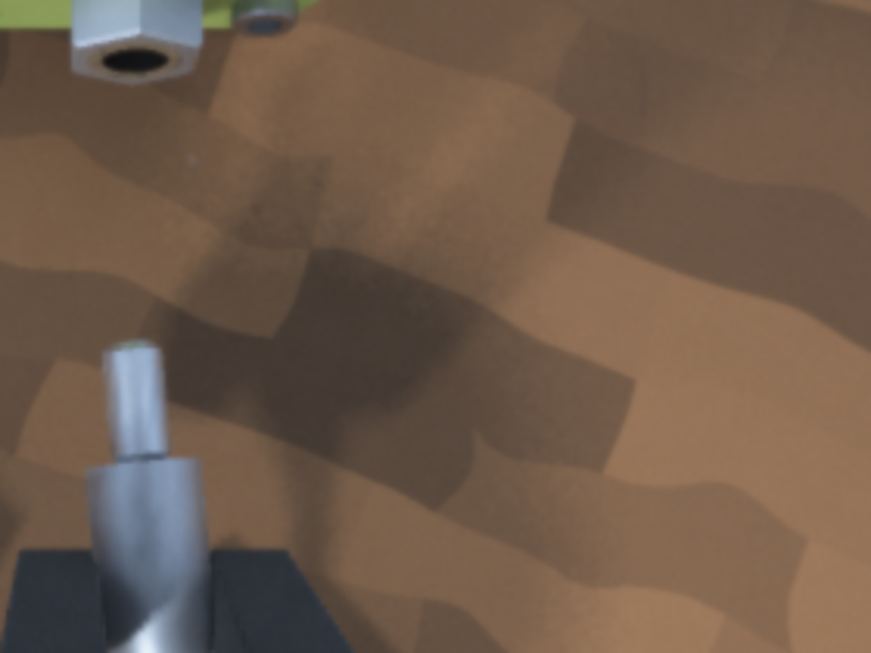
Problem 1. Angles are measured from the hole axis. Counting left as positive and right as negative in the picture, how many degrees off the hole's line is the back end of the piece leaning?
-5°
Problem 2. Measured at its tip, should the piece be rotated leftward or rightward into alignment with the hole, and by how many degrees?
Rightward, 5°
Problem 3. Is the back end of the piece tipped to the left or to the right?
right
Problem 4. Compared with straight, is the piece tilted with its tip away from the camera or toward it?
It's tilted with its tip toward the camera.
